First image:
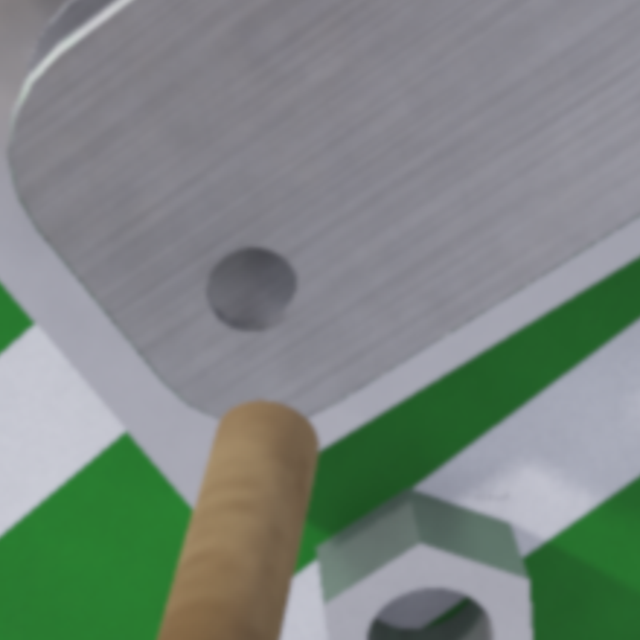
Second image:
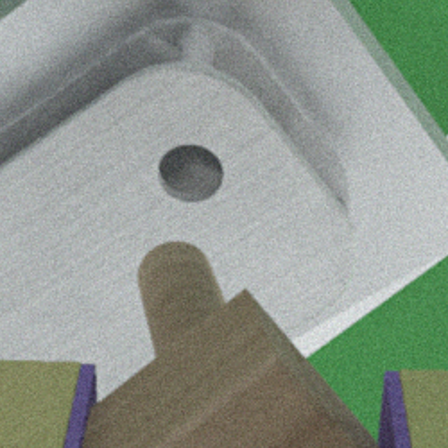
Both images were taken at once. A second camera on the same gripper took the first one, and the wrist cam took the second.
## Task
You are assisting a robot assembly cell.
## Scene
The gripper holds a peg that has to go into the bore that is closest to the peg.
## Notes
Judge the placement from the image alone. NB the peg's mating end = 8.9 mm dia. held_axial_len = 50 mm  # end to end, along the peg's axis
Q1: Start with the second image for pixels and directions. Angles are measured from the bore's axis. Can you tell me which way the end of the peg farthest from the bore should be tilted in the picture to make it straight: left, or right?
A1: Left
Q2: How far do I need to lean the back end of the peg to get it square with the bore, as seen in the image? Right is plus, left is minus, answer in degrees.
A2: -9°
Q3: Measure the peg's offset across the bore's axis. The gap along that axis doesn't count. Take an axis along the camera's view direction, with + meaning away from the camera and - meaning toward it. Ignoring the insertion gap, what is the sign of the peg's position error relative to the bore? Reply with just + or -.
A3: -
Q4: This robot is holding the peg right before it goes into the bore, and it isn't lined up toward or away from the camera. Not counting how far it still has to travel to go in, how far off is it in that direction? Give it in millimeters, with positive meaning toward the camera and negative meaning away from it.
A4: +1.5 mm
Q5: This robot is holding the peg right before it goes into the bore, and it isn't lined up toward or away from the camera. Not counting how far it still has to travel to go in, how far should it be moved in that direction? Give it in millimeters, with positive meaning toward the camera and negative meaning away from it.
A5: -1.5 mm
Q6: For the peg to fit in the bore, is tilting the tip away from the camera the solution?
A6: No
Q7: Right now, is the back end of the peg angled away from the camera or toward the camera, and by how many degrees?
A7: Toward the camera, 12 degrees
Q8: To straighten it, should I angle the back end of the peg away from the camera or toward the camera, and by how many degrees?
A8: Away from the camera, 12 degrees
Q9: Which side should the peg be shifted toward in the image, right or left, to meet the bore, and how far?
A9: Right, 0.6 mm
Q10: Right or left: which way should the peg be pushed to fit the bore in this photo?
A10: It should be pushed to the right.
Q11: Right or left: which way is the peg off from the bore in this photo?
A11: It's off to the left.
